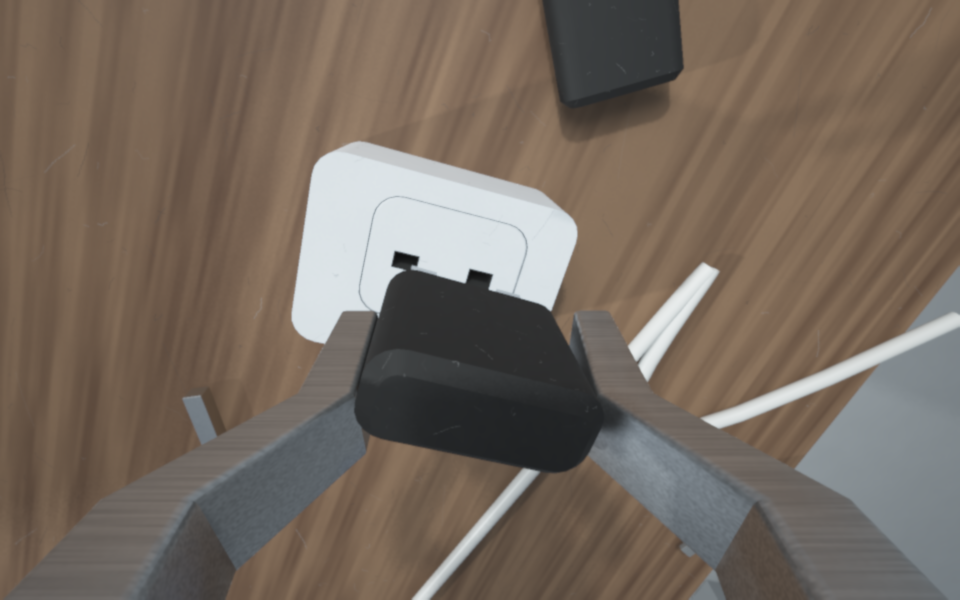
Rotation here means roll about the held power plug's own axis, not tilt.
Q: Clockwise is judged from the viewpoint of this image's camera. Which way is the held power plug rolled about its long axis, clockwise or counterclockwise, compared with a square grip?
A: Clockwise
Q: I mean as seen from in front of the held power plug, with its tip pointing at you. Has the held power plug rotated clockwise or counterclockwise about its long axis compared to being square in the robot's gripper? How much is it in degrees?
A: 18 degrees counterclockwise
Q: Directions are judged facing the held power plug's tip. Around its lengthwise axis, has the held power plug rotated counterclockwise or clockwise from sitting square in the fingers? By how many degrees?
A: 18 degrees counterclockwise
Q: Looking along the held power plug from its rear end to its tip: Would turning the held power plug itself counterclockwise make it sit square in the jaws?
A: Yes
